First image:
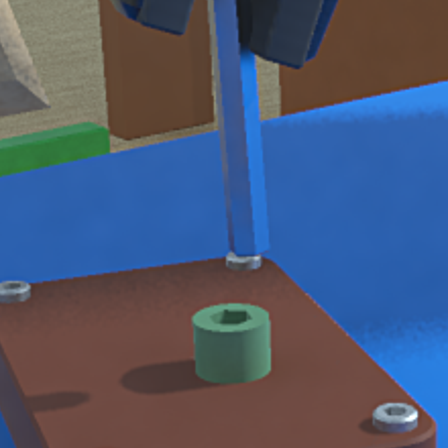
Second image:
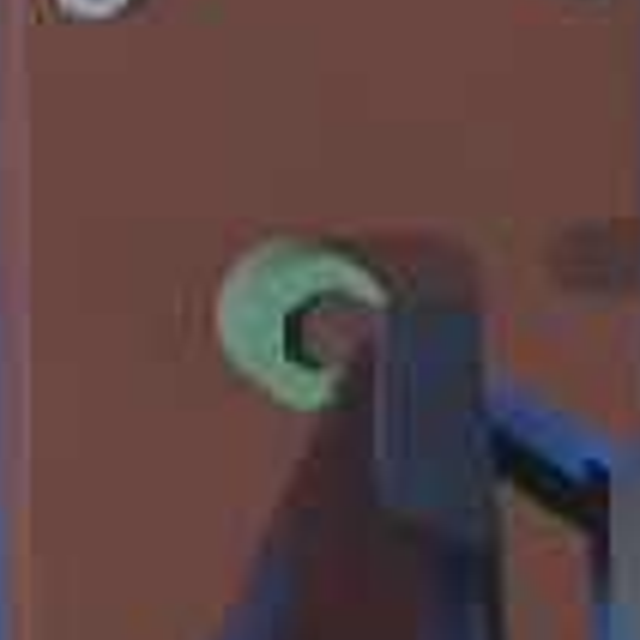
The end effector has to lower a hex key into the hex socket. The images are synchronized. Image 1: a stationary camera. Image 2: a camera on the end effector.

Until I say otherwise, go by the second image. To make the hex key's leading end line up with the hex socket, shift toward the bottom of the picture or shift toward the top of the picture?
Down
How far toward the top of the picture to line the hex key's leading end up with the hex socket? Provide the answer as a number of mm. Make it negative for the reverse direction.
-2.9
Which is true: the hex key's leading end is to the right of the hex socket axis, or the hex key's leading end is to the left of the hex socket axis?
Left
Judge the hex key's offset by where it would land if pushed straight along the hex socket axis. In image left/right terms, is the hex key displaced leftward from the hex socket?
Yes
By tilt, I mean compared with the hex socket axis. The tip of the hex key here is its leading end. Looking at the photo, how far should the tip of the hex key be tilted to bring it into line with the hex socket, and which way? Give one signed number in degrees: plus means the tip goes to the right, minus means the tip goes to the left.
2.3°
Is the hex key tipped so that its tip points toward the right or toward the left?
Its tip points toward the left.
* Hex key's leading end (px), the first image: (249, 251)
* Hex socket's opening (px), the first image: (230, 317)
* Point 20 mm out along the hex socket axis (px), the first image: (223, 173)
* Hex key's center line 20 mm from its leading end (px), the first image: (237, 100)
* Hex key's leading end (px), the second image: (335, 325)
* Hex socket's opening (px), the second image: (319, 333)
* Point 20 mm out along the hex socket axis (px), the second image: (420, 404)
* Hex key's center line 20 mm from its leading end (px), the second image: (456, 398)
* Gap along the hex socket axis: 10.0 mm
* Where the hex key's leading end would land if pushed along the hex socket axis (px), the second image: (289, 293)
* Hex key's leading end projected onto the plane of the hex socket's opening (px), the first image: (252, 322)
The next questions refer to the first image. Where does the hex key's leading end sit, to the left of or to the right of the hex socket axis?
Right
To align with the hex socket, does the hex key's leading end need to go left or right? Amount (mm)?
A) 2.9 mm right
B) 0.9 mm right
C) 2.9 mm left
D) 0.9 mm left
C
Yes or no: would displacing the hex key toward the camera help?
No
